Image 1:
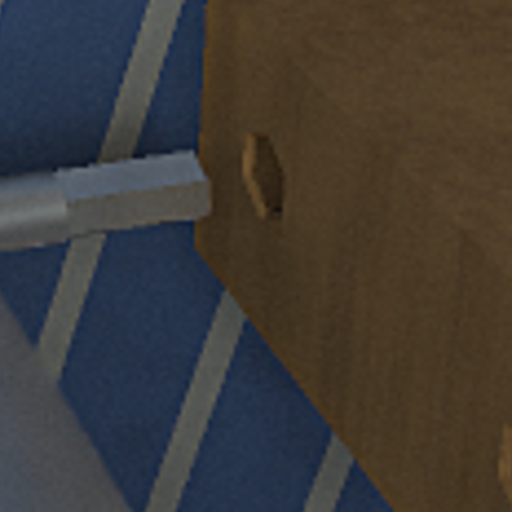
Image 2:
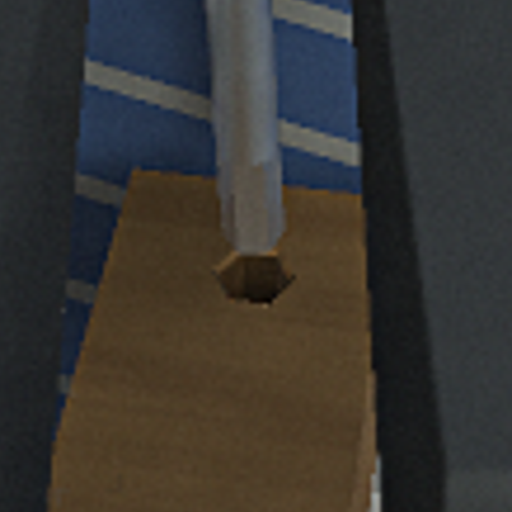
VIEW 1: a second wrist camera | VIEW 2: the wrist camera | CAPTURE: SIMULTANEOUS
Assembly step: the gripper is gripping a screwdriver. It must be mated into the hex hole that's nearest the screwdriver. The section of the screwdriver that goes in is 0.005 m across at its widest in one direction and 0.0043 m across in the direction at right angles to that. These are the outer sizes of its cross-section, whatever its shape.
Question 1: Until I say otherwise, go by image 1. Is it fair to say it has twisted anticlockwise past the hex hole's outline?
Yes
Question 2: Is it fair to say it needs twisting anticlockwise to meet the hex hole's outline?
No
